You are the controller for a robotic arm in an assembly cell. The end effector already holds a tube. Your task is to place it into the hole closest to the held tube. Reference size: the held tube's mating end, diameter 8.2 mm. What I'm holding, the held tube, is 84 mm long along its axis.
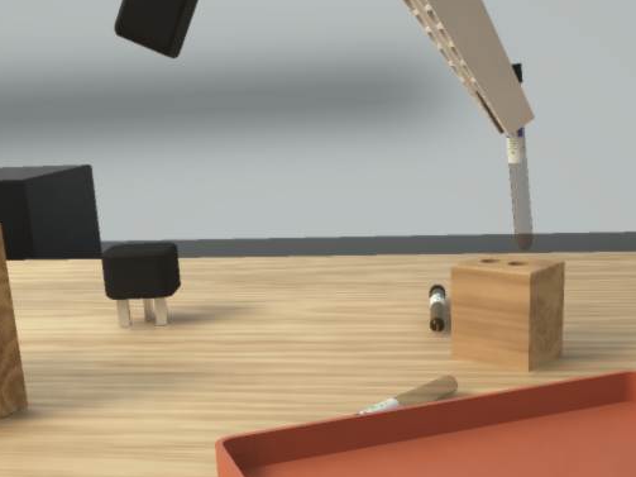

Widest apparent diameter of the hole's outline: 22 px
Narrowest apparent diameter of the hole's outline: 4 px
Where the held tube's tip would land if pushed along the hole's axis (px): (524, 263)
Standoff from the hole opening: 6.0 mm
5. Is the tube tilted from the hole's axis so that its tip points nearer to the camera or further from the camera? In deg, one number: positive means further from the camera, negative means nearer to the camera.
2
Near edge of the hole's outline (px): (518, 265)
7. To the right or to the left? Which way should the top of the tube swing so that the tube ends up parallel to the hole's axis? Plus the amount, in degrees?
Right, 5°
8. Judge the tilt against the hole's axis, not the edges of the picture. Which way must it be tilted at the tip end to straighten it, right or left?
left
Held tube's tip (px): (525, 250)
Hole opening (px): (518, 263)
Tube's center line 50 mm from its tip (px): (516, 142)
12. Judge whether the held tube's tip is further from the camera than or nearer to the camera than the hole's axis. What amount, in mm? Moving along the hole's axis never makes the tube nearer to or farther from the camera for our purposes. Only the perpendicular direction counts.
Can't tell exactly from this view: probably between 7.0 mm nearer and 7.0 mm further. A closer look or another angle would help.
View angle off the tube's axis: 78°
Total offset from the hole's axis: 3.1 mm
